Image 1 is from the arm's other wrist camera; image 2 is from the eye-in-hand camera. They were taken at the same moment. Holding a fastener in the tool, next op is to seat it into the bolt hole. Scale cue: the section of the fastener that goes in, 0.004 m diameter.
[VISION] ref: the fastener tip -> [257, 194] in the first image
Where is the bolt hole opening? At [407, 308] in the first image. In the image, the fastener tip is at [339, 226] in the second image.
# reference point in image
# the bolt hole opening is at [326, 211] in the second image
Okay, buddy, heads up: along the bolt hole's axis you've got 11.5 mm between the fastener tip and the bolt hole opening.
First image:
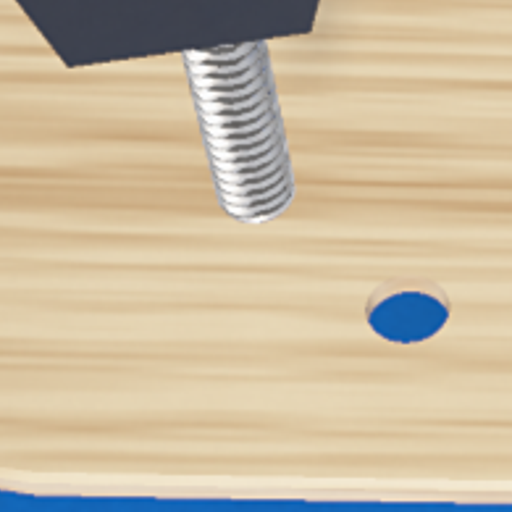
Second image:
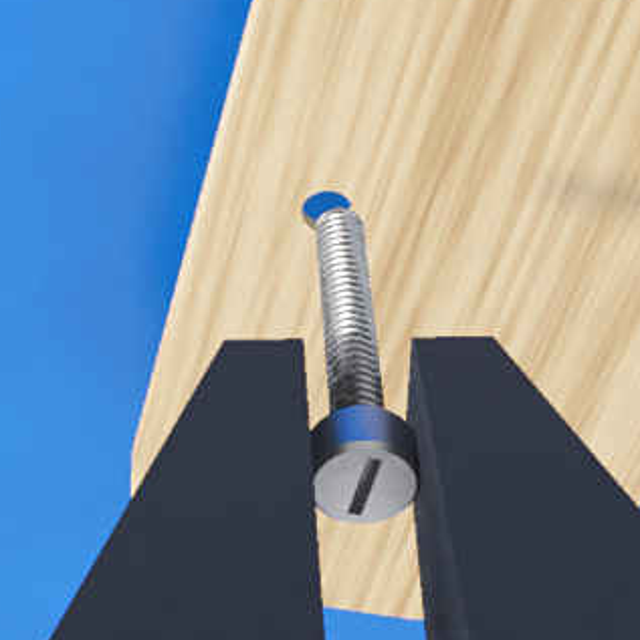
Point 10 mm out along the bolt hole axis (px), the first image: [398, 196]
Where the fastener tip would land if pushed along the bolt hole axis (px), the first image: [279, 326]
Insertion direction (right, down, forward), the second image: [-0.01, -0.60, 0.80]
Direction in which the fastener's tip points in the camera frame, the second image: [-0.01, -0.58, 0.82]
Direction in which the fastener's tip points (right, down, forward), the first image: [-0.02, 0.63, 0.77]
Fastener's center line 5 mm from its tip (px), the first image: [243, 131]
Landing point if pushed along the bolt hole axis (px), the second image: [332, 146]

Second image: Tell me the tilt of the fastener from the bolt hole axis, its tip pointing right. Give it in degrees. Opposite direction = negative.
0

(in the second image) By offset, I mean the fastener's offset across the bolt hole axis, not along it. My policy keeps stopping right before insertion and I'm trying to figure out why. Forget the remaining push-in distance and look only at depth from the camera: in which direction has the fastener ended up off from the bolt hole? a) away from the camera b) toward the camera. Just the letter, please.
b

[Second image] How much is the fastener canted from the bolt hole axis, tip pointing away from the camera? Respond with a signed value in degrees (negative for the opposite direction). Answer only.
2
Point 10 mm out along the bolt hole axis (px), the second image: [332, 282]
